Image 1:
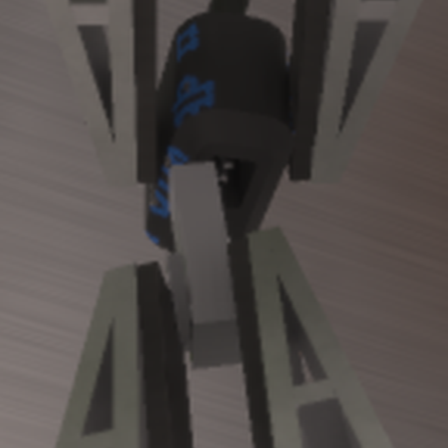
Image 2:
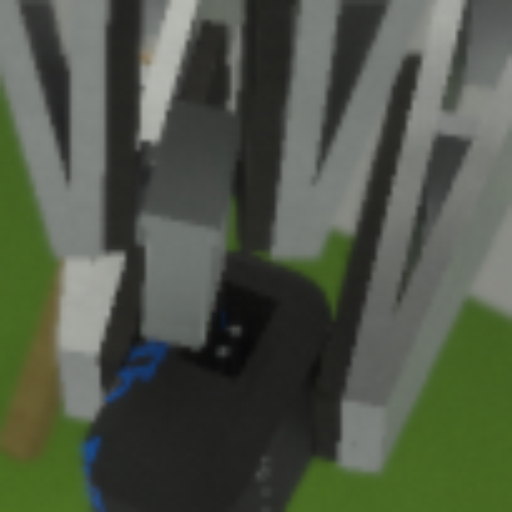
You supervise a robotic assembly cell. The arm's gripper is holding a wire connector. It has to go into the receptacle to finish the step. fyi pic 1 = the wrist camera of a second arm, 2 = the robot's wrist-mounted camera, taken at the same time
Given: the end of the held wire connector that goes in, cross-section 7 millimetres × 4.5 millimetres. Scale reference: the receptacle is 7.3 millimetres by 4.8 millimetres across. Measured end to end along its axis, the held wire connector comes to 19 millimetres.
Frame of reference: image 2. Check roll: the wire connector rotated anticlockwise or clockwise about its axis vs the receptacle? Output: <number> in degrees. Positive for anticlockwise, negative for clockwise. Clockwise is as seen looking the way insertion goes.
13

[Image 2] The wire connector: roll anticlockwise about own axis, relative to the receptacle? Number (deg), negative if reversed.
13

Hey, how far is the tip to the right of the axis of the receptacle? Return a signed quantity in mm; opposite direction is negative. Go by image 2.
-3.1

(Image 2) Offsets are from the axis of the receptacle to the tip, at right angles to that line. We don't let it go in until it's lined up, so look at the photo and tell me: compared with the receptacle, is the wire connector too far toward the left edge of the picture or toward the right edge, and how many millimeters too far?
Toward the left edge, 3.1 mm

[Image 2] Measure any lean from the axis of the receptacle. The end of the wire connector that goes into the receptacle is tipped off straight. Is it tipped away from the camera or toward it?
away

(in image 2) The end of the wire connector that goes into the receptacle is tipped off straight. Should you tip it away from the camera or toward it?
toward

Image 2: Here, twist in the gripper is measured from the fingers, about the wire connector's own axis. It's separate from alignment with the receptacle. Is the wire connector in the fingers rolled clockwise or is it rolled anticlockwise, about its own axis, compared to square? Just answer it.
clockwise

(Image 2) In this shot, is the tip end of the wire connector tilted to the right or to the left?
It's tilted to the left.

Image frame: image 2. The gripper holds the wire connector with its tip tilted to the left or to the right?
The tip is tilted to the left.

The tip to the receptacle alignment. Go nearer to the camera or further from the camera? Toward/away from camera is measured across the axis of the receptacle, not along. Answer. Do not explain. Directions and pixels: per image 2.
nearer

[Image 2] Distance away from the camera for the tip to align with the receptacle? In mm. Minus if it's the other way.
-2.0
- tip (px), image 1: [191, 183]
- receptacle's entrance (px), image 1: [226, 183]
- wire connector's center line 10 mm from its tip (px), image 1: [205, 266]
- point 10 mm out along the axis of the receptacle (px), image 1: [229, 260]
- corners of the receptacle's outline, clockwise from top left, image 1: [212, 155], [258, 162], [239, 209], [194, 203]
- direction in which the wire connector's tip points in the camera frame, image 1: [-0.12, -0.88, 0.45]
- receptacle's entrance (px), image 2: [228, 329]
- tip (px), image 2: [181, 301]
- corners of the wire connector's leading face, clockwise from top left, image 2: [162, 252], [223, 265], [202, 351], [139, 337]
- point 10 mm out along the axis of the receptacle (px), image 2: [223, 248]
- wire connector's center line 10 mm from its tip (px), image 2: [188, 232]
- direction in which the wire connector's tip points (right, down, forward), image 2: [-0.03, 0.34, 0.94]
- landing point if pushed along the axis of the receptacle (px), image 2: [182, 308]
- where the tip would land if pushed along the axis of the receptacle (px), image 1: [191, 176]
